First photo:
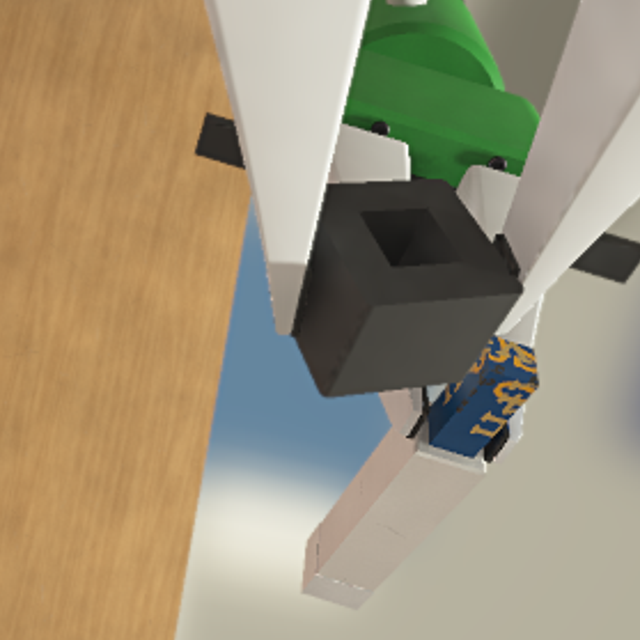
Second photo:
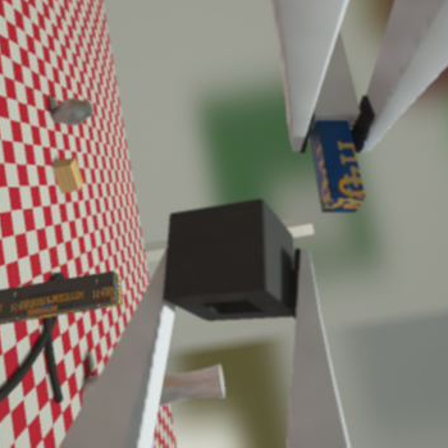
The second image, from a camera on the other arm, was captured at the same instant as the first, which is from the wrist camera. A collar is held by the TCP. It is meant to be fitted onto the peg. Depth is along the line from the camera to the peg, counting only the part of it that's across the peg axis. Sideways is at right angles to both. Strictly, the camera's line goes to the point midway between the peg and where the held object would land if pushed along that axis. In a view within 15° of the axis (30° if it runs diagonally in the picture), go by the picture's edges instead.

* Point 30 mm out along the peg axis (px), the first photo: [617, 235]
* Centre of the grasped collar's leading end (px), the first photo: [362, 330]
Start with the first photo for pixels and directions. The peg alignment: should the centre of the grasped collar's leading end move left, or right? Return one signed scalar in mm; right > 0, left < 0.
+22.5
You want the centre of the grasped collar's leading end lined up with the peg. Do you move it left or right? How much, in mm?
Right, 22.5 mm
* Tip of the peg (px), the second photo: [343, 205]
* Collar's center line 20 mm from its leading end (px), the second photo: [232, 302]
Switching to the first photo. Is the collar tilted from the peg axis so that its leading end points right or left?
Right
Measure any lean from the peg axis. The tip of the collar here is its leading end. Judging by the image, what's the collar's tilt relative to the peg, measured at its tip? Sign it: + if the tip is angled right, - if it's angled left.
3°
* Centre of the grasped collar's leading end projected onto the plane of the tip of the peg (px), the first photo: [356, 339]
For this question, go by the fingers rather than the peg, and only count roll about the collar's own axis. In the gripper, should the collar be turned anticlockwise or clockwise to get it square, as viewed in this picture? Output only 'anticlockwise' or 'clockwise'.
clockwise
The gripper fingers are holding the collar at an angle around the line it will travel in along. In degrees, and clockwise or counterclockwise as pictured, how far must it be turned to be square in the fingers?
13 degrees, clockwise
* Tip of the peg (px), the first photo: [512, 359]
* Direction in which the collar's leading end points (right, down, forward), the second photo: [0.05, -0.84, 0.54]
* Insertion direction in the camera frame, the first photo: [-0.19, 0.66, 0.73]
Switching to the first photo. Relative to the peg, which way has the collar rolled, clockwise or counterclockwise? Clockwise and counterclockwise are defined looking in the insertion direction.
Counterclockwise
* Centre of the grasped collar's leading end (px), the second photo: [233, 224]
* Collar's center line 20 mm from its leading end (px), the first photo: [407, 242]
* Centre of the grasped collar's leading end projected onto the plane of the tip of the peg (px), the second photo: [232, 215]
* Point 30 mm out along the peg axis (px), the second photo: [367, 330]
